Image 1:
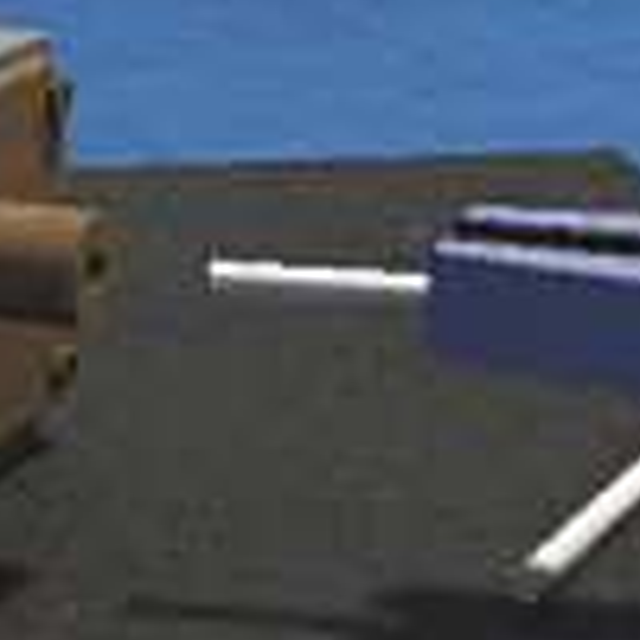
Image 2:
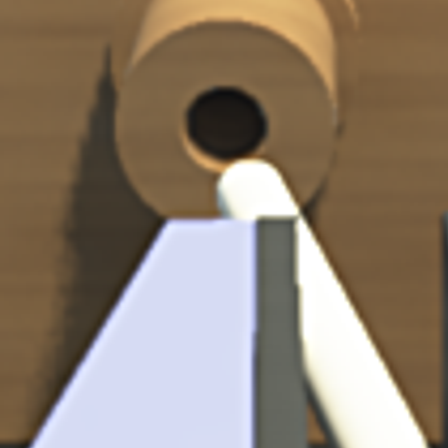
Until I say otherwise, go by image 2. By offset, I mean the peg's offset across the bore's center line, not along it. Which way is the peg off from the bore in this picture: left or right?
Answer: right

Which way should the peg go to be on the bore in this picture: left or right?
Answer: left

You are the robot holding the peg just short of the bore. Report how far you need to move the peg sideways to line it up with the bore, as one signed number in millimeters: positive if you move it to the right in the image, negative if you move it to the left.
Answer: -2 mm

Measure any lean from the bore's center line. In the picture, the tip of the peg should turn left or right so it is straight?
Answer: right
